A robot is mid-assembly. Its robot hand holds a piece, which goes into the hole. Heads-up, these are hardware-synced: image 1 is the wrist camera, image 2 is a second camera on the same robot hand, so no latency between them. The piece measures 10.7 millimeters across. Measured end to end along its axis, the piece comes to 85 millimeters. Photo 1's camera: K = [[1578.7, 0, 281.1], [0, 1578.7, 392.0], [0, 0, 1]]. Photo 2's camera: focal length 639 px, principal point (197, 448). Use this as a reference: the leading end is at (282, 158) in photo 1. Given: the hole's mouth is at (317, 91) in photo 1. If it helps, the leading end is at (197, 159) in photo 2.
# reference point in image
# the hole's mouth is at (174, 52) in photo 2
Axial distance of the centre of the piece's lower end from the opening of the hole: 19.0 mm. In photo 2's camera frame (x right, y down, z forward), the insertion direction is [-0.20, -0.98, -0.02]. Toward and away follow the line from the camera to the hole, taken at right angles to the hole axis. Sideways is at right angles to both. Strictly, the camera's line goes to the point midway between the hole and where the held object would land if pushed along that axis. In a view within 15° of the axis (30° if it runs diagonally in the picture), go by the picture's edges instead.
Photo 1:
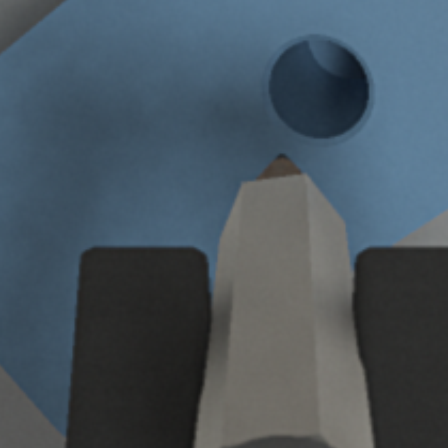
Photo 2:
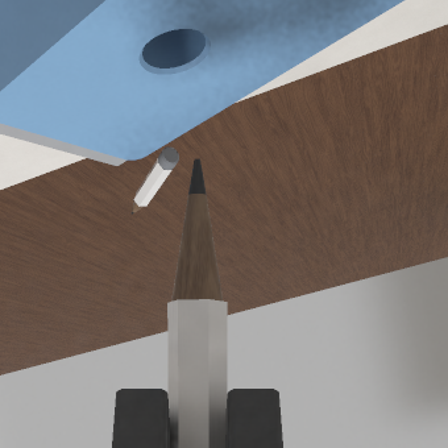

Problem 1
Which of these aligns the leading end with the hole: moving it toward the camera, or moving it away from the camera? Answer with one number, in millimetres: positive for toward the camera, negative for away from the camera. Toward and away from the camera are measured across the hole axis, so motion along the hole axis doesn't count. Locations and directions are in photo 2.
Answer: -1
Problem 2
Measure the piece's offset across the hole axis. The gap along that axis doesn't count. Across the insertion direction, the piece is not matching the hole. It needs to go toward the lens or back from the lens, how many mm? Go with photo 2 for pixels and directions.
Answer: Back from the lens, 1 mm.
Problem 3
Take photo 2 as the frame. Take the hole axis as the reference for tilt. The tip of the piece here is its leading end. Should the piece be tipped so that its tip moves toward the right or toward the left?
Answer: Its tip should move toward the left.
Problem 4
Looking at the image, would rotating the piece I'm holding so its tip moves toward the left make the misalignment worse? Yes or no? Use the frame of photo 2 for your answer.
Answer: No
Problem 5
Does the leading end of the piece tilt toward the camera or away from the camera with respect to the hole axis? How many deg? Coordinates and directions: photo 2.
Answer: 5° toward
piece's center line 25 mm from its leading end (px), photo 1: (282, 233)
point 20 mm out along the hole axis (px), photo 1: (279, 153)
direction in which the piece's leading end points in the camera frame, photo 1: [0.00, -0.39, 0.92]
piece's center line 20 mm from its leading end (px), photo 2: (197, 278)
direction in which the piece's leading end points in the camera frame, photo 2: [0.00, -0.99, -0.12]
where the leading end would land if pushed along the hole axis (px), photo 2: (174, 49)
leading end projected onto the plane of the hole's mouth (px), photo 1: (317, 99)
